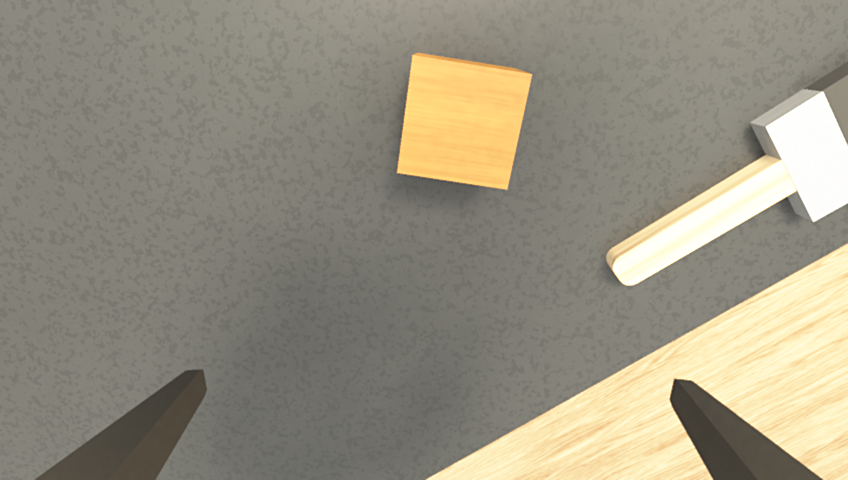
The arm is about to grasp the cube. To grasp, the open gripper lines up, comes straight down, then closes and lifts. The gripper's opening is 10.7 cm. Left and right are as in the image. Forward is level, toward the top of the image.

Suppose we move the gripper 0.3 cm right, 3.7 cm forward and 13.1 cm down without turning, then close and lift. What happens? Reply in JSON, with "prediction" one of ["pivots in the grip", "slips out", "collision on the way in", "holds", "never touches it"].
{"prediction": "holds"}

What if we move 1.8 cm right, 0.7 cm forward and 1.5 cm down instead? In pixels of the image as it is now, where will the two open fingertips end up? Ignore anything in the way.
[295, 322] and [723, 329]
